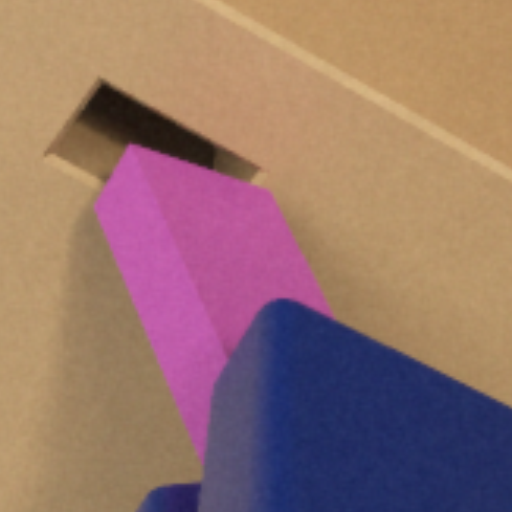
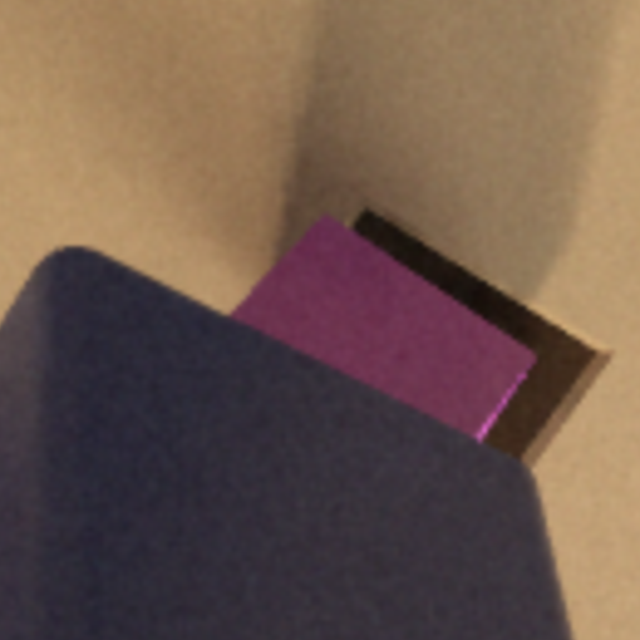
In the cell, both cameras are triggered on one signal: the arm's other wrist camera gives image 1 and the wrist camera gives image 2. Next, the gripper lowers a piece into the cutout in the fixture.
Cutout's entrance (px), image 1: [154, 165]
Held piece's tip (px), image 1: [182, 198]
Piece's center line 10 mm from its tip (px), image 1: [231, 303]
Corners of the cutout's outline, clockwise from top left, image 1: [101, 86], [258, 174], [206, 243], [50, 157]
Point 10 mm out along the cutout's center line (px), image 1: [142, 266]
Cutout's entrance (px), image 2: [441, 342]
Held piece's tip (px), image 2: [400, 330]
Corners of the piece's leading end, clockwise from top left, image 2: [325, 212], [536, 354], [475, 448], [265, 307]
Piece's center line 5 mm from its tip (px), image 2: [364, 373]
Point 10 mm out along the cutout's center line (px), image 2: [461, 446]
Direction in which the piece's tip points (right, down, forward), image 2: [0.29, -0.22, 0.93]
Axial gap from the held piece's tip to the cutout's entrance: 1.6 mm
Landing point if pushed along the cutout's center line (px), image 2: [397, 315]
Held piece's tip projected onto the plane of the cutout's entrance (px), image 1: [184, 182]
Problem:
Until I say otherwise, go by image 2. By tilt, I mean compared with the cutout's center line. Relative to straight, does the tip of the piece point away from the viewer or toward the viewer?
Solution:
away
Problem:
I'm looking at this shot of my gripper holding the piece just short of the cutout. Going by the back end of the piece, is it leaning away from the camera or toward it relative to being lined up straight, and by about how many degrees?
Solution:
Toward the camera, 6°
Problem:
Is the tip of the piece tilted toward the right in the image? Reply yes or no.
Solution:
yes
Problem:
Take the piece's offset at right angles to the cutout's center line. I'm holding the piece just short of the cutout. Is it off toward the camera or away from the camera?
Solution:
It's off toward the camera.
